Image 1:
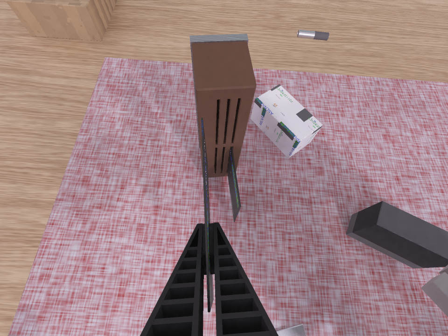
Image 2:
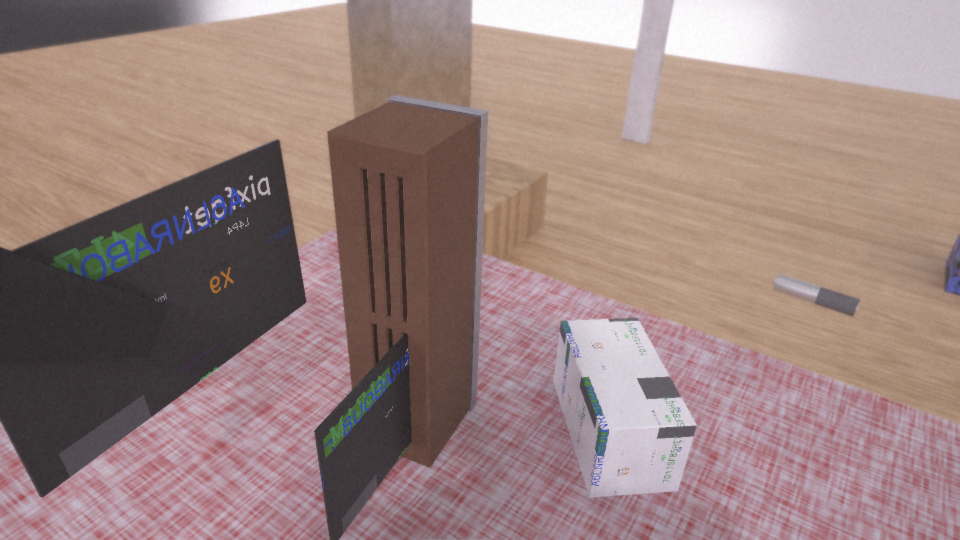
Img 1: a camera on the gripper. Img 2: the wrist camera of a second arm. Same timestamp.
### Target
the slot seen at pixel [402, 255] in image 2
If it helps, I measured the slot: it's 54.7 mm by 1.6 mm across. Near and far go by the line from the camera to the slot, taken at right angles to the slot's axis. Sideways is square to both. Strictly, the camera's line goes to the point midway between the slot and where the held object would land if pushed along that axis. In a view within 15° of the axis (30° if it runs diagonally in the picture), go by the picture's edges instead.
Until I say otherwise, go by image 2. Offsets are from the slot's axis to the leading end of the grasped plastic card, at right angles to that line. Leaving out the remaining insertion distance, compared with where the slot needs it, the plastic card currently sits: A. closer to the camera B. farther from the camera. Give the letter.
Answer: B
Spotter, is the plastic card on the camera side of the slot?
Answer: No
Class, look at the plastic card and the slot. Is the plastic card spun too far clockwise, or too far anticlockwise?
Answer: anticlockwise
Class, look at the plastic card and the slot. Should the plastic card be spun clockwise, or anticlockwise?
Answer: clockwise
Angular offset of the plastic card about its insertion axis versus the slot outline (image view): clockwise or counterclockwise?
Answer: counterclockwise
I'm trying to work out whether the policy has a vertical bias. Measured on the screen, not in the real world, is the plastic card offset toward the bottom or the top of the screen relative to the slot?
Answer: Top
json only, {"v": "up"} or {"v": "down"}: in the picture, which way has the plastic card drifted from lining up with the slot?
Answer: {"v": "up"}
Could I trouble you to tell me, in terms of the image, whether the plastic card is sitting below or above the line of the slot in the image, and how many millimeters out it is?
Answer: Above, 27.3 mm
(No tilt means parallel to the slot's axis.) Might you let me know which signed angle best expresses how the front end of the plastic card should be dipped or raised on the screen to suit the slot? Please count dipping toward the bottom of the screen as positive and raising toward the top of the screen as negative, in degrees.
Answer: -2°
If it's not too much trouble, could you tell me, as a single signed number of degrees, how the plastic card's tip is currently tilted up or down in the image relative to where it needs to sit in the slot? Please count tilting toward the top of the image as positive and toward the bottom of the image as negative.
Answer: -2°
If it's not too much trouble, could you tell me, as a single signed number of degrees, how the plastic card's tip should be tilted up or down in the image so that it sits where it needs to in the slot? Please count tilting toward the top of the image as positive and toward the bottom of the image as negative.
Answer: +2°
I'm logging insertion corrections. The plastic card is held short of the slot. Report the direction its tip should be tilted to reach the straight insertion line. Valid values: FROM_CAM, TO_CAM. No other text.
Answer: FROM_CAM
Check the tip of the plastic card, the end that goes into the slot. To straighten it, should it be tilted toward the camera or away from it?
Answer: Away from it
